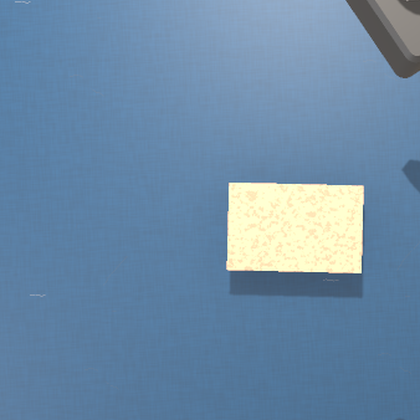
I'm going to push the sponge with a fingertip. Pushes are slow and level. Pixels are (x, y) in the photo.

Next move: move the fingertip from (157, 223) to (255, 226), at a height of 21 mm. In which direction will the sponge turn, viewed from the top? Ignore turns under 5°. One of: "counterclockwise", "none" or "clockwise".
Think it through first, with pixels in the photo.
In the photo, it goes mostly right.
The center of mass is at (295, 226).
The push's line passes through the center of mass.
Pushing right, through the center of mass, slides it with almost no turn.
Answer: none
